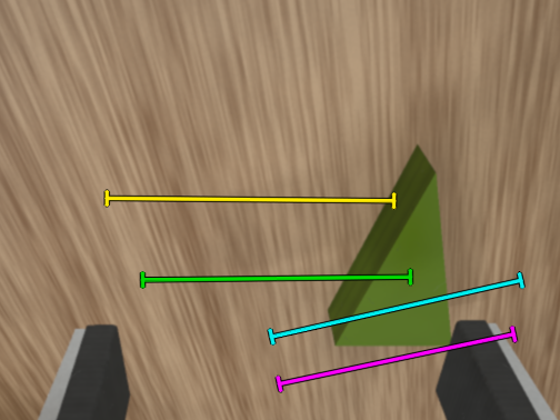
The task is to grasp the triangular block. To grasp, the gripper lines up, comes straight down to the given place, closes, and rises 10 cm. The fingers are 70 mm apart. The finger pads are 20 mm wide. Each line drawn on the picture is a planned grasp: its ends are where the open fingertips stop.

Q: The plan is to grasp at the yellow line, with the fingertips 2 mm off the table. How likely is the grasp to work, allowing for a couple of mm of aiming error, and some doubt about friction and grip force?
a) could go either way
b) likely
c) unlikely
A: c
